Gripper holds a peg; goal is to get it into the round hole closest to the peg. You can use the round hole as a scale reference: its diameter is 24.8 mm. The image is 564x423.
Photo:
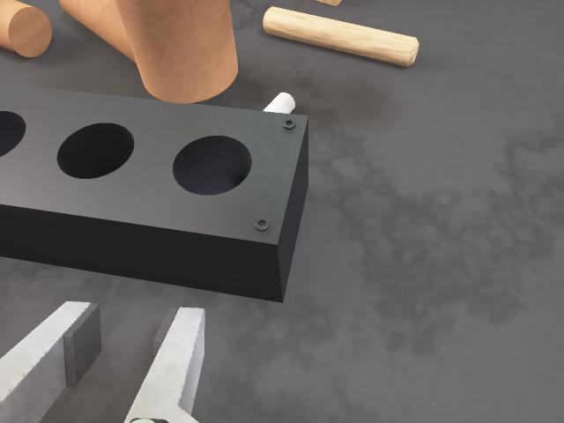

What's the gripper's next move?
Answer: It's lined up and straight, so push it straight in.
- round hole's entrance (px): [212, 164]
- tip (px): [190, 71]
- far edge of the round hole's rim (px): [205, 136]
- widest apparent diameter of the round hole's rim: 80 px
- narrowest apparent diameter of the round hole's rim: 58 px
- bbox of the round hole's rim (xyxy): [172, 135, 251, 195]
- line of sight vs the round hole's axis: 43°
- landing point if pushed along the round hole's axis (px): [212, 163]
